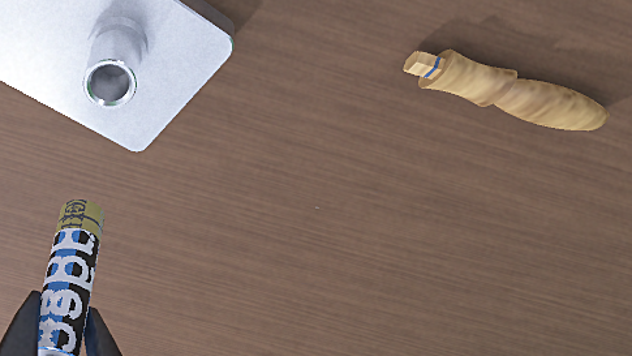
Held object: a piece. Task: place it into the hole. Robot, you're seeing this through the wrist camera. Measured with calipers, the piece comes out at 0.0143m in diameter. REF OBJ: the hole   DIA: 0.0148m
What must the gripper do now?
It's lined up and straight, so push it straight in.
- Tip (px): [82, 213]
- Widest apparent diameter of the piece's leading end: 45 px
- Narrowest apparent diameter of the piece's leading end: 29 px
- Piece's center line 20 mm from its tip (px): [72, 266]
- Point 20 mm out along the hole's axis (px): [101, 124]
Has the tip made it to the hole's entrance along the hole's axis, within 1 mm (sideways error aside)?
No
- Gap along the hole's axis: 60 mm
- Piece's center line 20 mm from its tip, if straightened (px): [72, 266]
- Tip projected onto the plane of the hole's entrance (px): [109, 86]
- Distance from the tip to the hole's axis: 0 mm
